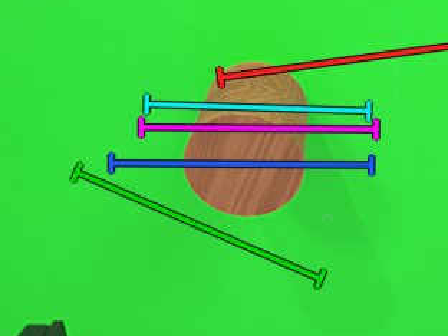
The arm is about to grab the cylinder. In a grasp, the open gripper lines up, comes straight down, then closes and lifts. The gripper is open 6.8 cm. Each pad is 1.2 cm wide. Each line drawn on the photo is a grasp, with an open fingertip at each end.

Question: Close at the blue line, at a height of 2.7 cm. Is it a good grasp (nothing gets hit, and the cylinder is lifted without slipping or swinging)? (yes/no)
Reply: yes
